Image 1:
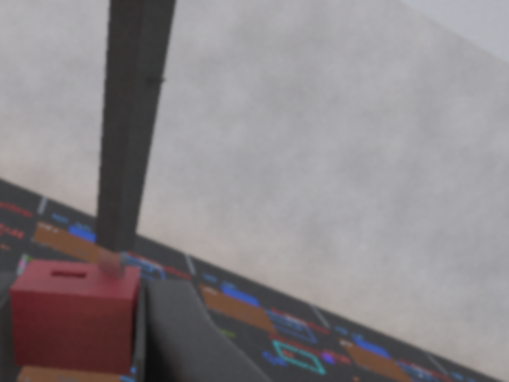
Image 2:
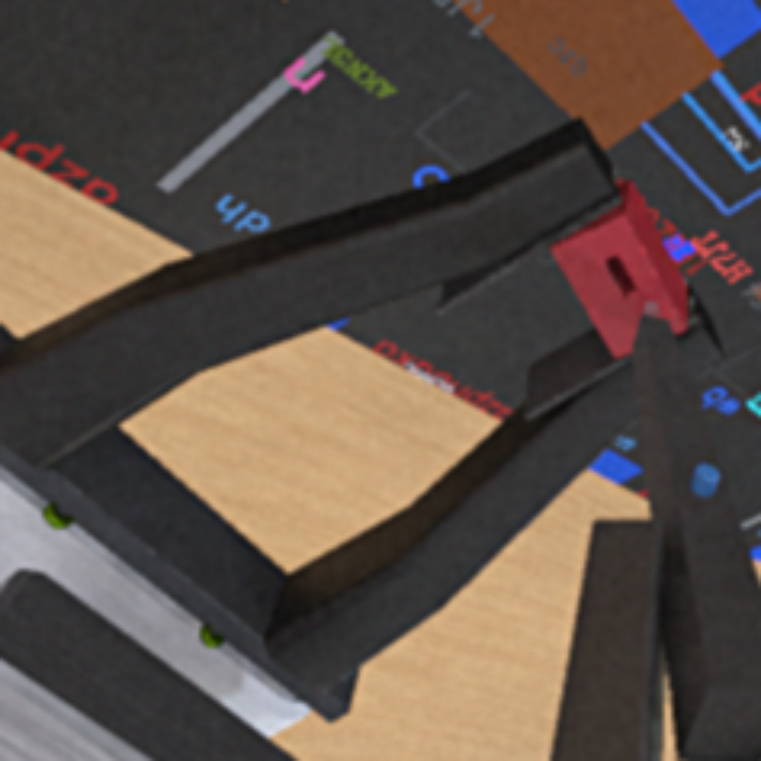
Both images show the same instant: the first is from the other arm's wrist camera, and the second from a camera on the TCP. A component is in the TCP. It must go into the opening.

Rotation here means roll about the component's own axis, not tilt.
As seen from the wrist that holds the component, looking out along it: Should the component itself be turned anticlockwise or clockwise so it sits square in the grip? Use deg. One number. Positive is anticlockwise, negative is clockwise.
18

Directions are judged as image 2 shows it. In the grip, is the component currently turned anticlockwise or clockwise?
Clockwise

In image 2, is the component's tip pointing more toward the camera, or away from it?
Away
